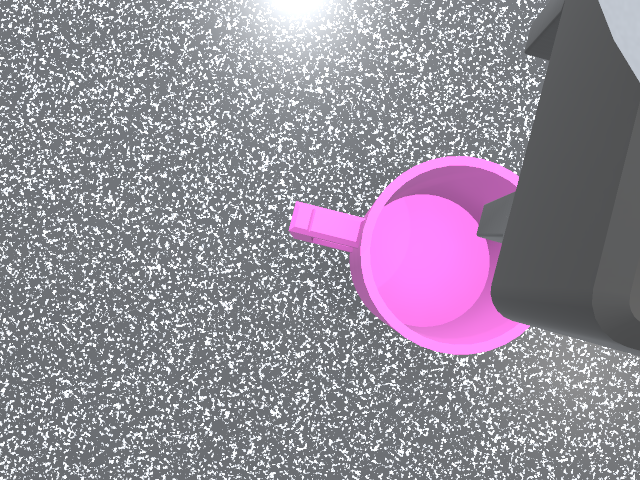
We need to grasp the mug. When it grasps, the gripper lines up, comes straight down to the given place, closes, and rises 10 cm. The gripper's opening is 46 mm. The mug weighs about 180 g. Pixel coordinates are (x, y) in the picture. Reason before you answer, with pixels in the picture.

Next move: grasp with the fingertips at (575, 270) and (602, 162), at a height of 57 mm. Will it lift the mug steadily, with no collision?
Way in: clear.
Between the pads: nothing. They close 5 mm to the side of it.
Answer: No.
